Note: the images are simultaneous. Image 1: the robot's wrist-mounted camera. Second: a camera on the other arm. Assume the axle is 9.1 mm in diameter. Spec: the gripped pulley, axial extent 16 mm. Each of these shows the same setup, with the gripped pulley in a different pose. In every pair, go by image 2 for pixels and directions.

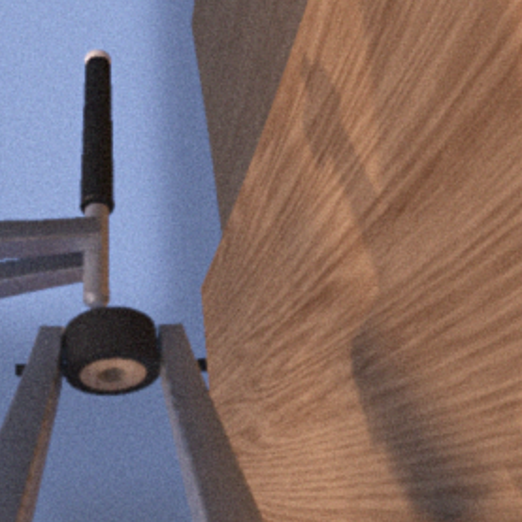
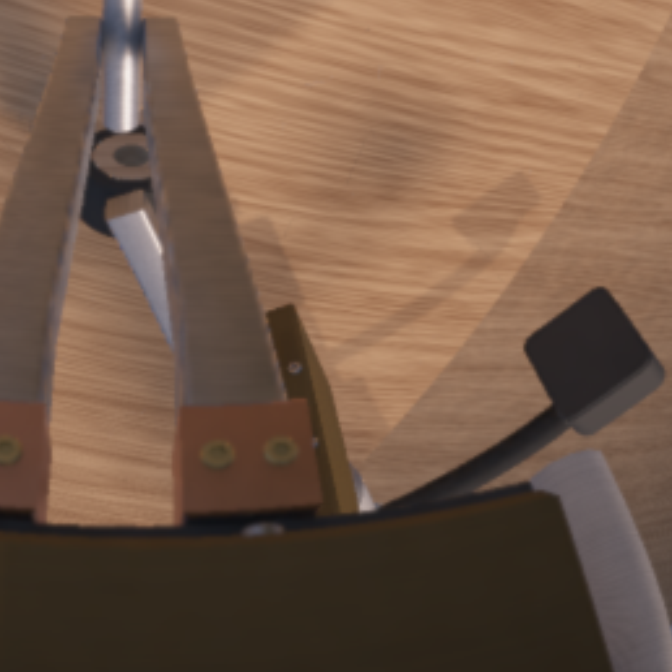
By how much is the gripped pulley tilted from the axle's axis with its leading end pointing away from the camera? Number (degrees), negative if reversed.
-3

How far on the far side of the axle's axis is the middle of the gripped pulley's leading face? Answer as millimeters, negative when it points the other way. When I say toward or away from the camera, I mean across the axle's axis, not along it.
4.6

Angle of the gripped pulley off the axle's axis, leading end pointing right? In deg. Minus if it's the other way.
0

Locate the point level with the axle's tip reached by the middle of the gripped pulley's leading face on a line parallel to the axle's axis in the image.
x=132, y=117

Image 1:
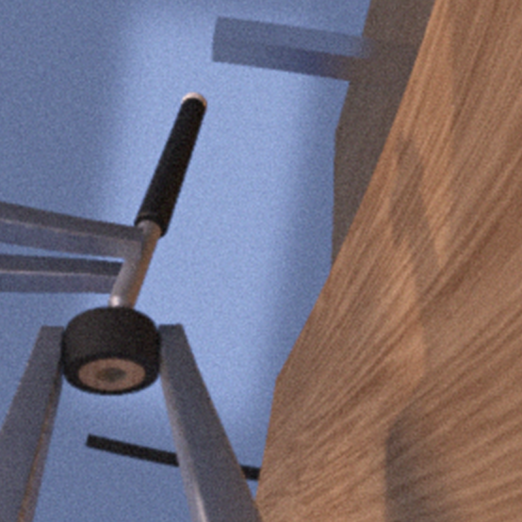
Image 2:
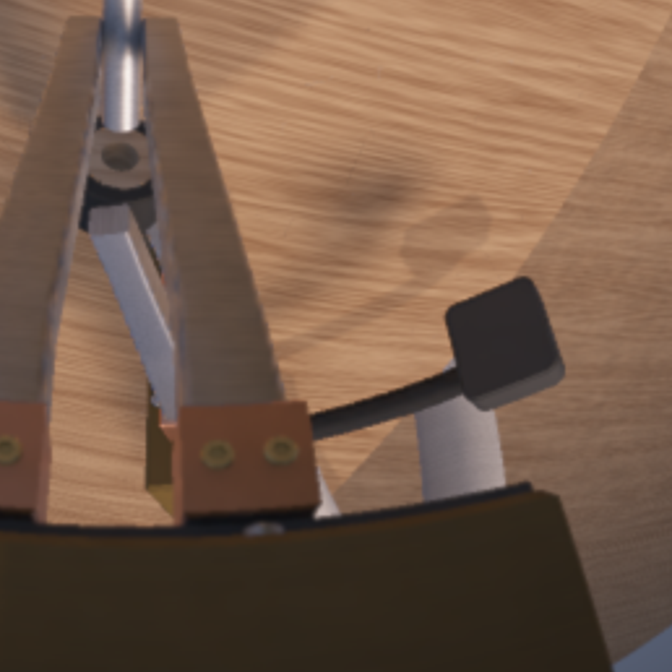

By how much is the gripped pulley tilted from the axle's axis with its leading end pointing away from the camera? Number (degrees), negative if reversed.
-17

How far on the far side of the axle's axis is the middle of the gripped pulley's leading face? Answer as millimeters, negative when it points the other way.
0.0

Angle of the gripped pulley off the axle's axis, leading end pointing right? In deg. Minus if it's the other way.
8

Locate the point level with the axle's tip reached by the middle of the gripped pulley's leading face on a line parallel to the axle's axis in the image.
x=120, y=127

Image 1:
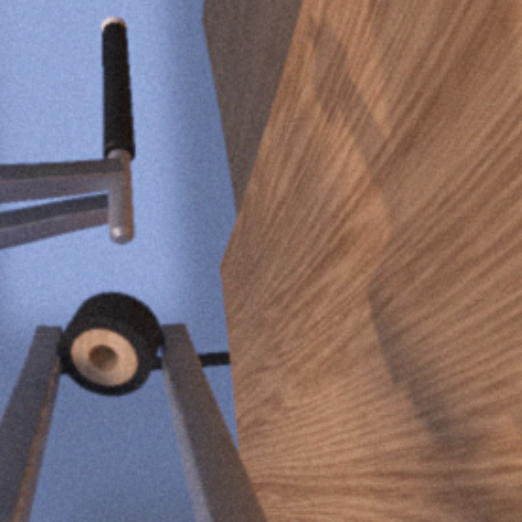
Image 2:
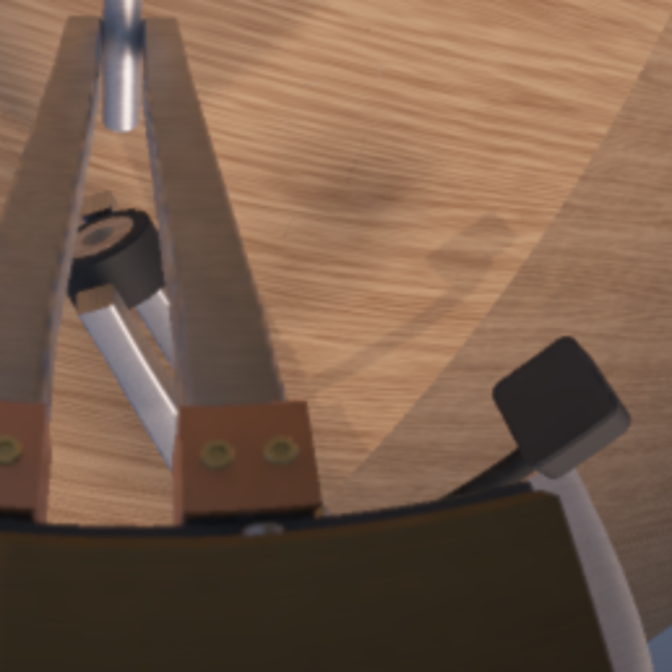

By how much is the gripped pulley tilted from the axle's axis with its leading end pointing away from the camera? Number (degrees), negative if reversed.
16

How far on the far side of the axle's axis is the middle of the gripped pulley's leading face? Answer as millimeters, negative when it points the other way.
-2.1

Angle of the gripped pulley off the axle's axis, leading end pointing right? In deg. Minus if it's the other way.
-25

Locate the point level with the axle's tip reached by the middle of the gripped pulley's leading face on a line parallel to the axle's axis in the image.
x=97, y=132

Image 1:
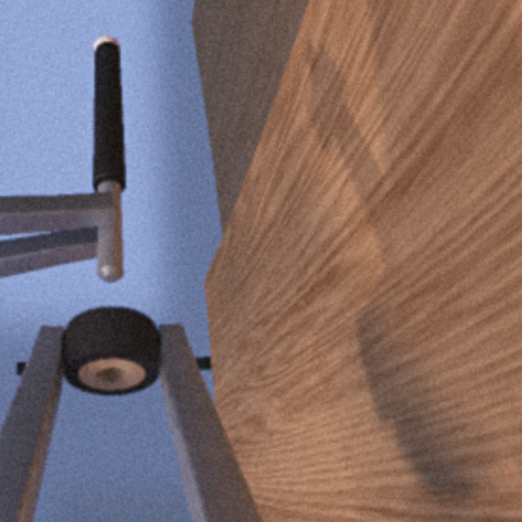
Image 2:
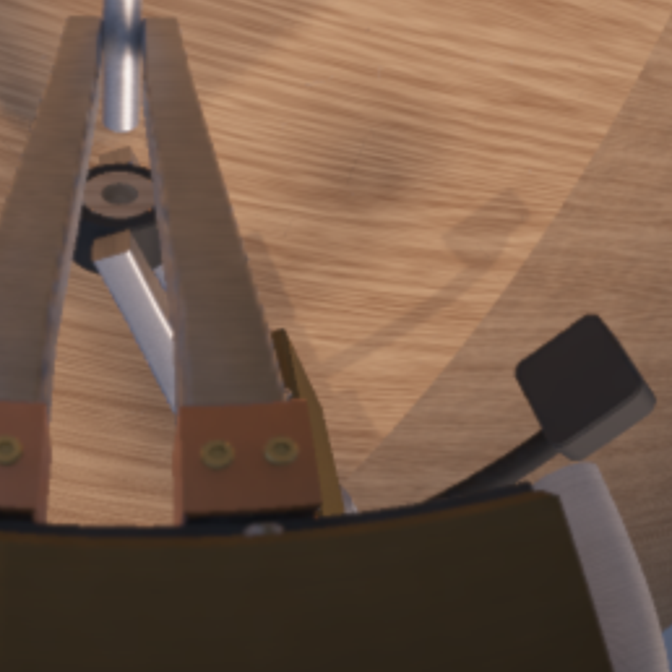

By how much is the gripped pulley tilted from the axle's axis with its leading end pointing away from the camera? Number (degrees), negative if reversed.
0

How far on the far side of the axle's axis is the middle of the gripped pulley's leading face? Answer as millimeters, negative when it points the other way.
0.0

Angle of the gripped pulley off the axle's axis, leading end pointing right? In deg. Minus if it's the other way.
0

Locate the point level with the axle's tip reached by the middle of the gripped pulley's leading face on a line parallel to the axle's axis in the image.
x=120, y=127
